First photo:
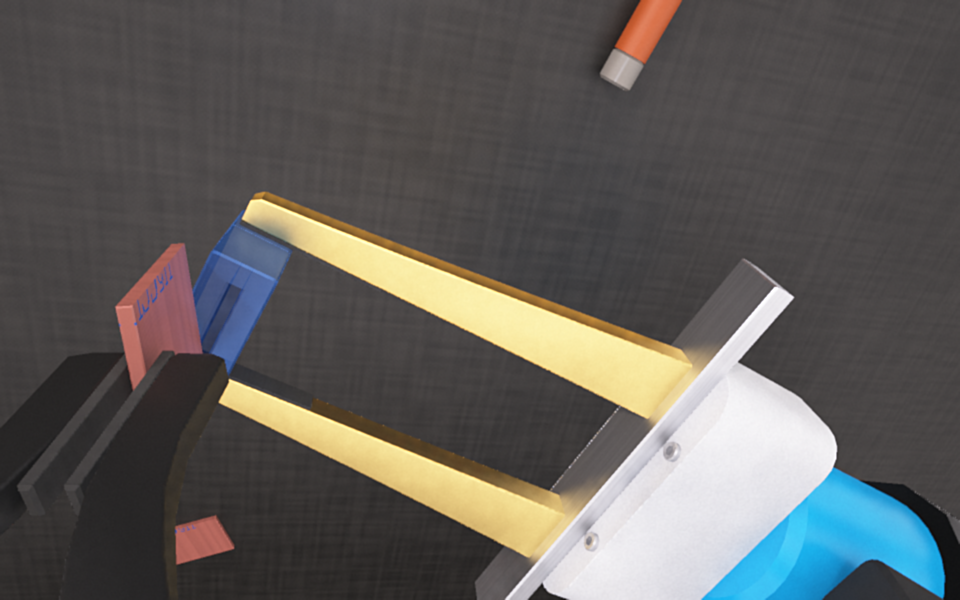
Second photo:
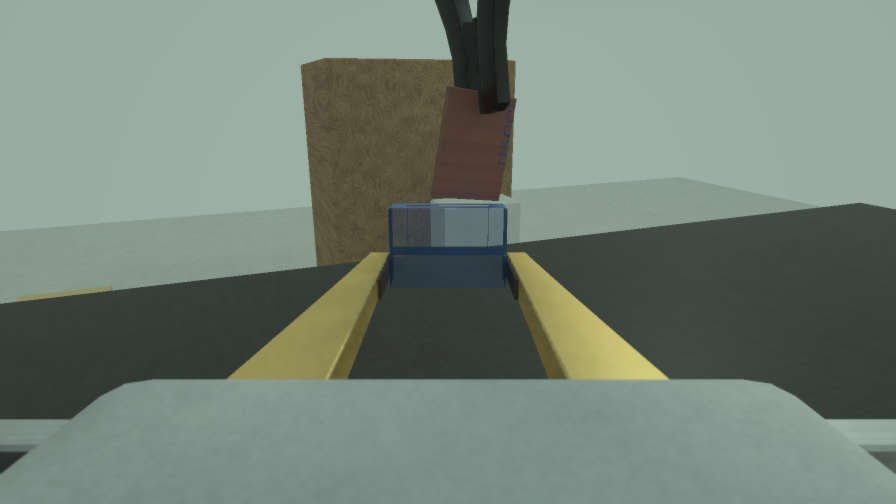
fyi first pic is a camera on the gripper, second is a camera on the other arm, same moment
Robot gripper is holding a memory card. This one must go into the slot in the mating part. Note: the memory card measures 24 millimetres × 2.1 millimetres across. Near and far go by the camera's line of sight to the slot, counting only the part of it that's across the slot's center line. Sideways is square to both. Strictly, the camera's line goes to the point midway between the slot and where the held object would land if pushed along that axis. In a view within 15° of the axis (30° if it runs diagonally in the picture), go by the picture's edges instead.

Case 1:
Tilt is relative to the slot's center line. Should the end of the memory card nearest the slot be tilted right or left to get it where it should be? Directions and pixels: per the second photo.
right

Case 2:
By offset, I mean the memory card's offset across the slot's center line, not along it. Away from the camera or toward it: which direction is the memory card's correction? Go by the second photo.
Toward the camera.

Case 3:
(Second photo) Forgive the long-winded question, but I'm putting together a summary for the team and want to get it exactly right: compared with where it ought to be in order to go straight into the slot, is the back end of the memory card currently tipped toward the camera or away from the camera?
Toward

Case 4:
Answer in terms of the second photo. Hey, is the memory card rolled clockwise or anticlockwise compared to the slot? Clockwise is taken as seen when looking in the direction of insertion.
anticlockwise

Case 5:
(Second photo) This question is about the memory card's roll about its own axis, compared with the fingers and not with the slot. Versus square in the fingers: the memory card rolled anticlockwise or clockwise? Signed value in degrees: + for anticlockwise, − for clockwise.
+0.9
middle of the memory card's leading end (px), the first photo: (188, 306)
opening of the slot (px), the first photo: (209, 338)
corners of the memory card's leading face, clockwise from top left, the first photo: (171, 243), (184, 243), (204, 364), (192, 365)
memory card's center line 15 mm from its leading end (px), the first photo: (169, 338)
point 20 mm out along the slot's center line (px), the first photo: (173, 398)
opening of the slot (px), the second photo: (447, 205)
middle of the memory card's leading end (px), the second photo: (465, 198)
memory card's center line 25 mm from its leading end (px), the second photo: (479, 116)
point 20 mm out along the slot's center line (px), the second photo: (447, 137)
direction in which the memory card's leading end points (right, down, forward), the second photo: [-0.15, 0.96, 0.25]
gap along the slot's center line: 1 mm
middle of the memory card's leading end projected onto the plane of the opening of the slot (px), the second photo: (465, 203)
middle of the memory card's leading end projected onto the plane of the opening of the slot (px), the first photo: (191, 302)

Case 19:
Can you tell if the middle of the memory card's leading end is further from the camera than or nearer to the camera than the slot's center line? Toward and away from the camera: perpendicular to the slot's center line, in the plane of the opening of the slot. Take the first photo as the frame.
nearer
